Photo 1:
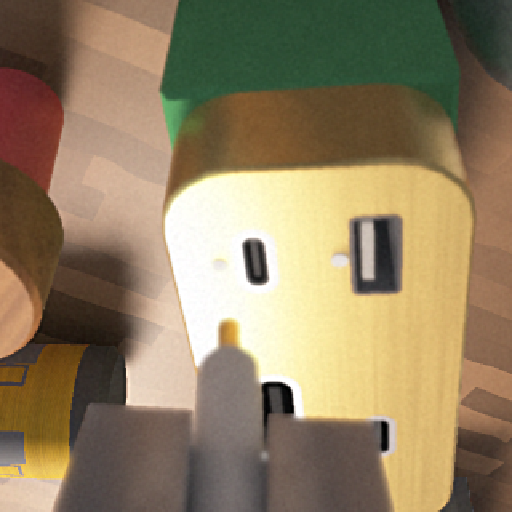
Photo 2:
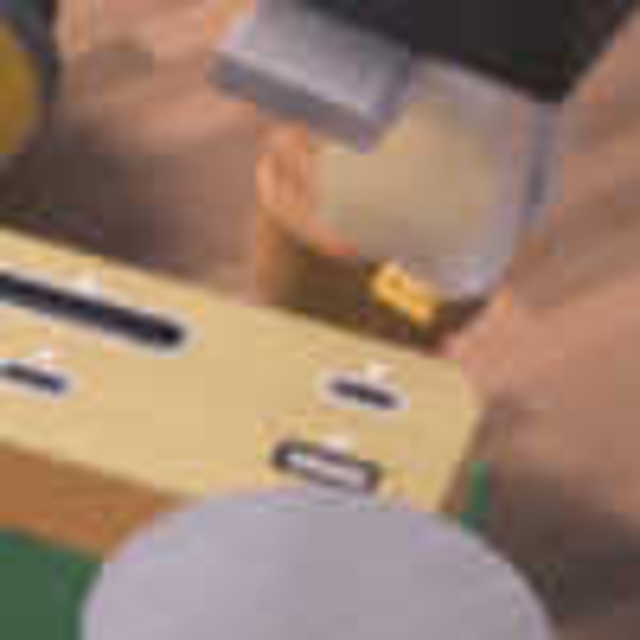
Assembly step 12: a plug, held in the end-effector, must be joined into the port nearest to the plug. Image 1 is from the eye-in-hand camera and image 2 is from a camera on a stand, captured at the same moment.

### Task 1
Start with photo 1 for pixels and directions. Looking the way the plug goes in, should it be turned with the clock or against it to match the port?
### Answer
Against it
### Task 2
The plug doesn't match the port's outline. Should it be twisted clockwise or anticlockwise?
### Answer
anticlockwise
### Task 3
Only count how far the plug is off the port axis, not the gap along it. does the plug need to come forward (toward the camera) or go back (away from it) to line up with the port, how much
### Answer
back, 2 mm
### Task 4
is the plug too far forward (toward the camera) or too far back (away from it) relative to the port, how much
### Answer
too far forward, 2 mm
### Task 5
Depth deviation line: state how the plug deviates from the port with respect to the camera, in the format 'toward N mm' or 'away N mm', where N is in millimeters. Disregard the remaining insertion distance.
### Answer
toward 2 mm
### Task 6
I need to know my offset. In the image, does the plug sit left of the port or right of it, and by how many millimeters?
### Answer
Left of it, 3 mm
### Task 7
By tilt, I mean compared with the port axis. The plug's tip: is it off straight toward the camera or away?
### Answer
Away, by 13°.
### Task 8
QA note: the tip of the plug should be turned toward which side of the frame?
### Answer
Right
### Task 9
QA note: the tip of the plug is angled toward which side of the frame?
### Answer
Left
